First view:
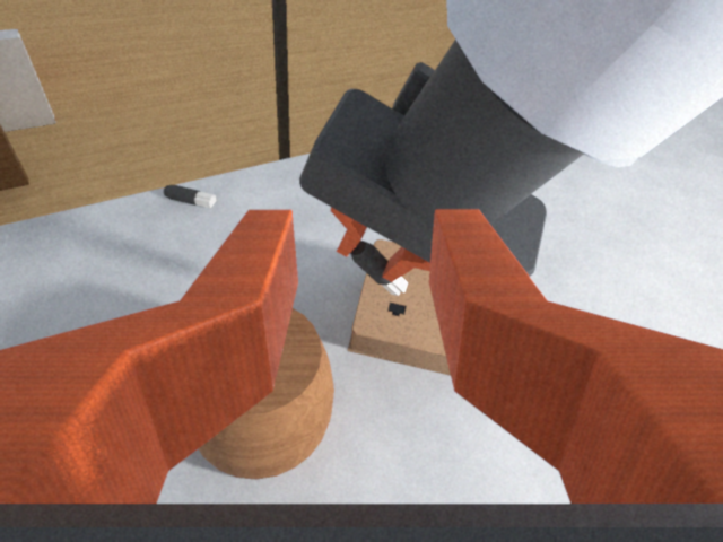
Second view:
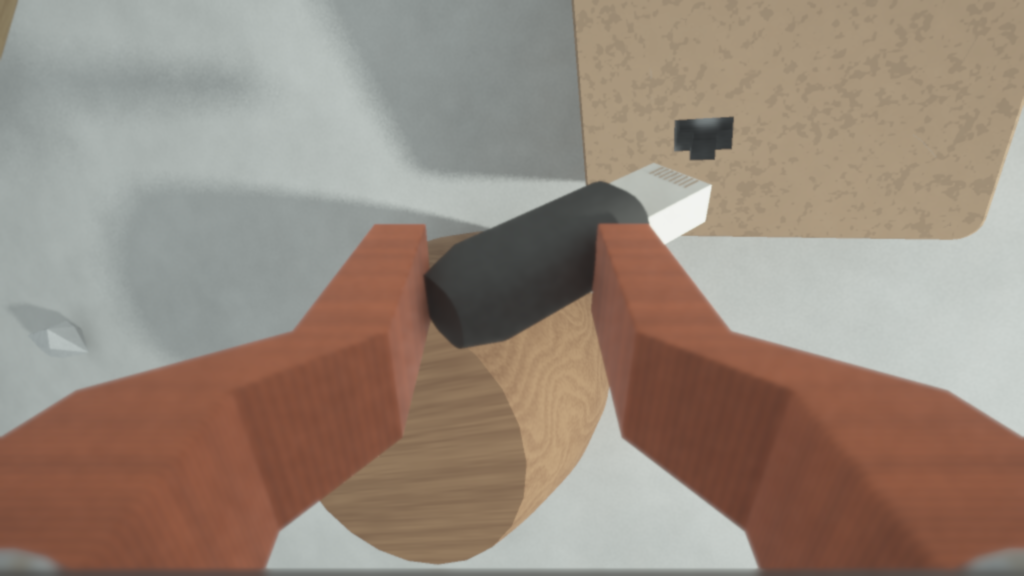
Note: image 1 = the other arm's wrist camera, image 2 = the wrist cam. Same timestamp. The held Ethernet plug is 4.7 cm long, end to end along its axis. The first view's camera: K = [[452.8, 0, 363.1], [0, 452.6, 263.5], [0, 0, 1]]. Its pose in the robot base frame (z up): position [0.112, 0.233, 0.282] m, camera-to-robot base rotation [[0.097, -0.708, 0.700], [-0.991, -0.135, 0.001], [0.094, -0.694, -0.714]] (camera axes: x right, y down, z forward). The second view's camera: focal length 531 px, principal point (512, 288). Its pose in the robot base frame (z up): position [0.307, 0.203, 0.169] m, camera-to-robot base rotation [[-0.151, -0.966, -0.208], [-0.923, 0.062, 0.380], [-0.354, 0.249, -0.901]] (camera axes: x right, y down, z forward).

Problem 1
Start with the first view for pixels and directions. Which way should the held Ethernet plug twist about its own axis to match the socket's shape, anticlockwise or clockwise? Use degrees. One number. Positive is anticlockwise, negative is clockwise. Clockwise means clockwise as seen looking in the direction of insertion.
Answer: 8

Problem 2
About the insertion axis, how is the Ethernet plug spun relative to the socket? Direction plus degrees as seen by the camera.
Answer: CW 8°

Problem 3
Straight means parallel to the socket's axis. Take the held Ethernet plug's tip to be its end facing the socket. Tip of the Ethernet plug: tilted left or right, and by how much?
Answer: Right by 34°

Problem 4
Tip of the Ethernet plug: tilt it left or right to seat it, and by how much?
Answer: Left by 34°

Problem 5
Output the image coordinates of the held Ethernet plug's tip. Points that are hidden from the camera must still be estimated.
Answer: (398, 287)

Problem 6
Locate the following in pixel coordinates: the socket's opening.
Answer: (397, 308)

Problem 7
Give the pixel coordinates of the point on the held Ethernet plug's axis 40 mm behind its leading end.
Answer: (364, 254)

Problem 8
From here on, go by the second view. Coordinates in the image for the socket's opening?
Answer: (703, 134)

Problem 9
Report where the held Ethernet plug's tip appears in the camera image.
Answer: (679, 191)

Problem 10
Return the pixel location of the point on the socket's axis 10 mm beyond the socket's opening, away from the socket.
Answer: (700, 149)

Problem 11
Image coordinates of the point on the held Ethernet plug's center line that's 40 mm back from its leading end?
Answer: (486, 289)

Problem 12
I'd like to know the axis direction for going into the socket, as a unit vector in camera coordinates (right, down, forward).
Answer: [0.33, -0.52, 0.79]

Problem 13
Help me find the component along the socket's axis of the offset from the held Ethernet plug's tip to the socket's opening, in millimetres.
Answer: 32.7 mm

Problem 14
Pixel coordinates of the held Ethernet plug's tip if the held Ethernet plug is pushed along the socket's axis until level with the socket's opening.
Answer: (691, 134)

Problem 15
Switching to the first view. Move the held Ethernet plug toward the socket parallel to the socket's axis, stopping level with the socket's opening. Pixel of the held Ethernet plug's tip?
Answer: (393, 307)
